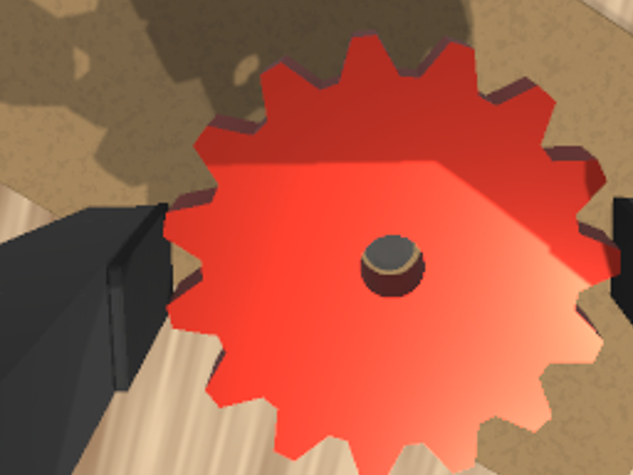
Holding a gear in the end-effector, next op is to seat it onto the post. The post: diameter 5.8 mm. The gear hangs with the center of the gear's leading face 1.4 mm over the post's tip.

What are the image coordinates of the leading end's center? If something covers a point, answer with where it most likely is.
[389, 245]
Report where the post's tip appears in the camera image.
[389, 247]
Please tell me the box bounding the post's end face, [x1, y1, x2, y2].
[372, 232, 405, 263]
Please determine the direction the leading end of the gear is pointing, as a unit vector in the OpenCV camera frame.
[-0.03, -0.22, 0.98]
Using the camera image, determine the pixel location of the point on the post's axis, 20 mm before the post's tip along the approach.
[394, 292]
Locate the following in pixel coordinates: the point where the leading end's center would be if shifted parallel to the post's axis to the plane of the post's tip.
[389, 242]
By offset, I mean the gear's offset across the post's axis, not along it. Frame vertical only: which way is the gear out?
Toward the top
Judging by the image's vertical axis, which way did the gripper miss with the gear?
Up
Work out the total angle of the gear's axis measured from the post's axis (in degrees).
0.0
